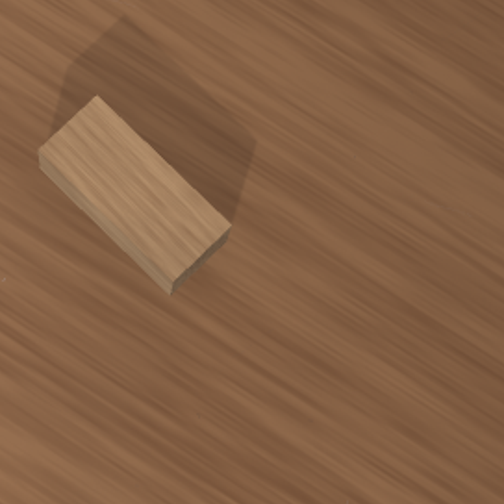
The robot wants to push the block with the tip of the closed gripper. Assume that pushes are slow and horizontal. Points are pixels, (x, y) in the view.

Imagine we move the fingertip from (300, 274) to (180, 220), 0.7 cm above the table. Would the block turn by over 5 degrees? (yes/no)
no
